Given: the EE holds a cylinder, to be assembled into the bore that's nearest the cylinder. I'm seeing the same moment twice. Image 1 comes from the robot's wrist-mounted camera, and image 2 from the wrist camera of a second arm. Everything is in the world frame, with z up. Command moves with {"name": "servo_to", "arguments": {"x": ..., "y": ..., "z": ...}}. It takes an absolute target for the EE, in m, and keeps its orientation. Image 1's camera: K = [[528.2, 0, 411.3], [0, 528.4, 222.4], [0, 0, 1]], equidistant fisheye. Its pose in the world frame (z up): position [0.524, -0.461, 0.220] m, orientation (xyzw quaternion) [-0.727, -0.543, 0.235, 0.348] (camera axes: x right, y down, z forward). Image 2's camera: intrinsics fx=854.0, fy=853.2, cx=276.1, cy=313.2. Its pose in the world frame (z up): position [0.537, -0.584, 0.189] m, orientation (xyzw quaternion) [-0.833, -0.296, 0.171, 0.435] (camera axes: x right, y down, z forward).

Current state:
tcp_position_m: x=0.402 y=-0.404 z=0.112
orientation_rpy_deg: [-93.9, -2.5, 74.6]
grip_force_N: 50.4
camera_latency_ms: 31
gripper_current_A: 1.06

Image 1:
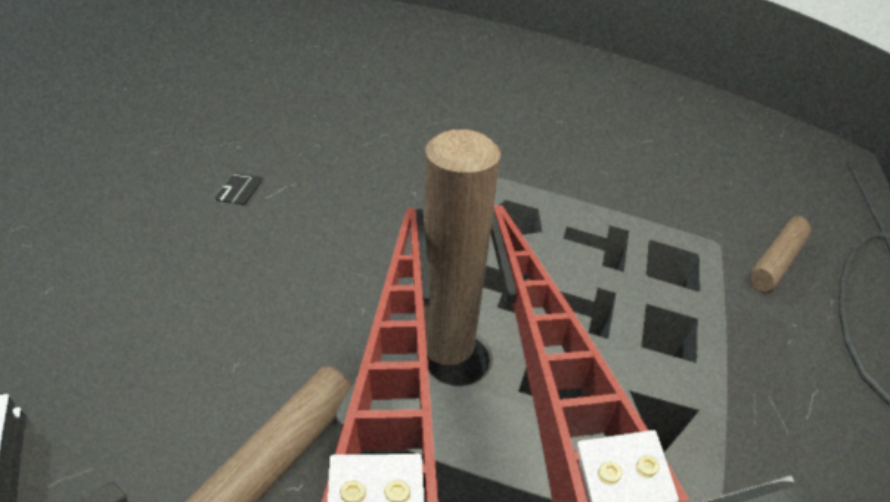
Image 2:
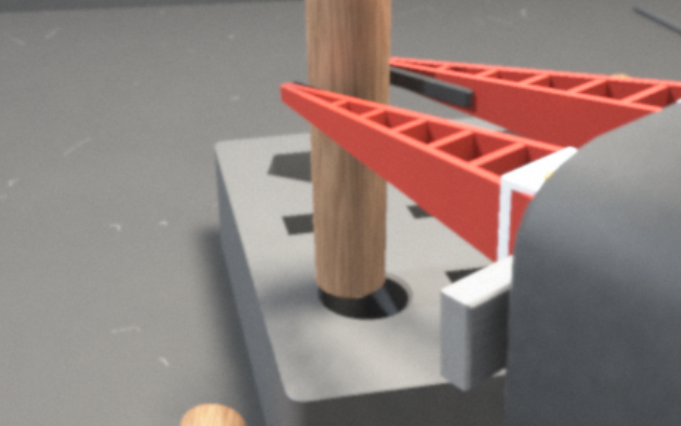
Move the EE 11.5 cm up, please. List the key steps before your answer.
Now at x=0.402 y=-0.404 z=0.112
Move by x=0.000 y=0.000 z=0.115
x: 0.402 + 0.000 = 0.402
y: -0.404 + 0.000 = -0.404
z: 0.112 + 0.115 = 0.227
Final answer: {"name": "servo_to", "arguments": {"x": 0.402, "y": -0.404, "z": 0.227}}
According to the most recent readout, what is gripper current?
1.06 A
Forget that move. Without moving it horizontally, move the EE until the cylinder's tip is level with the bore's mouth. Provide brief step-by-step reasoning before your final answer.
Now at x=0.402 y=-0.404 z=0.112
Move by x=0.000 y=0.000 z=-0.004
x: 0.402 + 0.000 = 0.402
y: -0.404 + 0.000 = -0.404
z: 0.112 - 0.004 = 0.108
Final answer: {"name": "servo_to", "arguments": {"x": 0.402, "y": -0.404, "z": 0.108}}
